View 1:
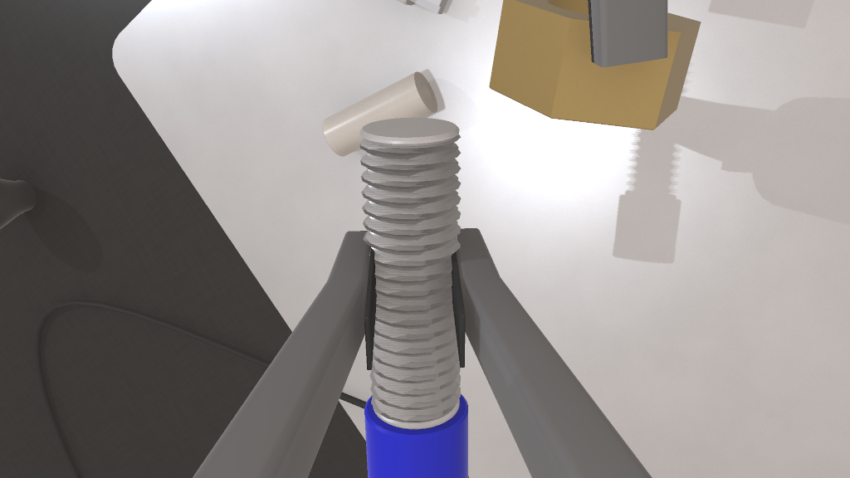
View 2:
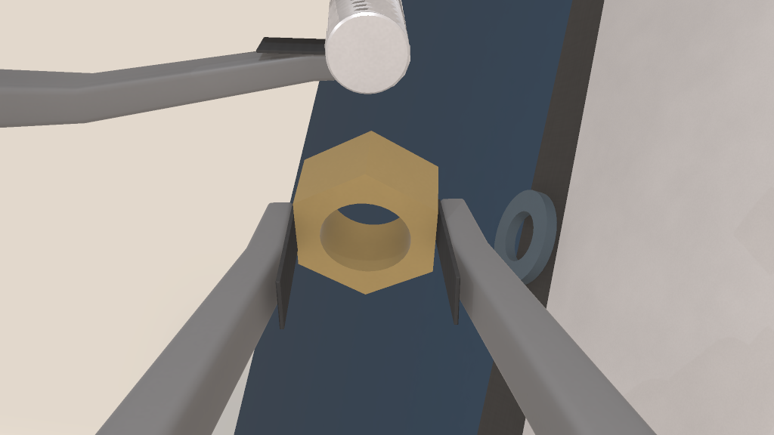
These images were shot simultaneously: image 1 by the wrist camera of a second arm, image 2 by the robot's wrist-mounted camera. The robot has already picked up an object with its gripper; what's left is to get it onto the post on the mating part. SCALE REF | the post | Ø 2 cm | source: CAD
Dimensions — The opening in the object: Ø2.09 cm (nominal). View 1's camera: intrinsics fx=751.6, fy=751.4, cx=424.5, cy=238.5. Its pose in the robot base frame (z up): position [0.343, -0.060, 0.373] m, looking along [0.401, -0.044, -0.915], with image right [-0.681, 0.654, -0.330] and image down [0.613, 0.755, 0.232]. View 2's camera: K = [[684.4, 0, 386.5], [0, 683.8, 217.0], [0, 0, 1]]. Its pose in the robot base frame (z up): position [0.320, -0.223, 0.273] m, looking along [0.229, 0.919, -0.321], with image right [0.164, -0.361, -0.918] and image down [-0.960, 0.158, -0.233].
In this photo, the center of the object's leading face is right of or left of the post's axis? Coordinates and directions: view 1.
Right

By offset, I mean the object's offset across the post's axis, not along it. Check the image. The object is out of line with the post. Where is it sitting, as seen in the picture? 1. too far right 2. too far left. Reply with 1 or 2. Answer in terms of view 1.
1

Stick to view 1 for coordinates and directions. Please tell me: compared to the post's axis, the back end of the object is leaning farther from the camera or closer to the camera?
Closer

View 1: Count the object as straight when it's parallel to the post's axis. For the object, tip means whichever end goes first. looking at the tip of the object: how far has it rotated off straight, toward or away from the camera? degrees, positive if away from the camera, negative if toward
+5°

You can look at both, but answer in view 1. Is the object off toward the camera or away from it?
away

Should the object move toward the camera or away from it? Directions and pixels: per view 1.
toward

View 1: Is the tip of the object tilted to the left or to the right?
The tip is tilted to the left.

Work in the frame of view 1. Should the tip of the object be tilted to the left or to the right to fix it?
The tip should be tilted to the right.
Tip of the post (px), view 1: (409, 127)
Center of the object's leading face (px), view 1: (583, 99)
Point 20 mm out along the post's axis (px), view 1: (406, 19)
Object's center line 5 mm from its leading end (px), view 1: (589, 74)
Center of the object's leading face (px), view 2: (371, 192)
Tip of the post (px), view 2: (367, 55)
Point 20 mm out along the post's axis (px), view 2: (369, 88)
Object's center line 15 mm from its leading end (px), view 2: (366, 233)
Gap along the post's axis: 4.4 mm
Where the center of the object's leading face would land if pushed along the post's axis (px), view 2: (370, 184)
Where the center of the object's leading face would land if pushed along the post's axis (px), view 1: (582, 122)
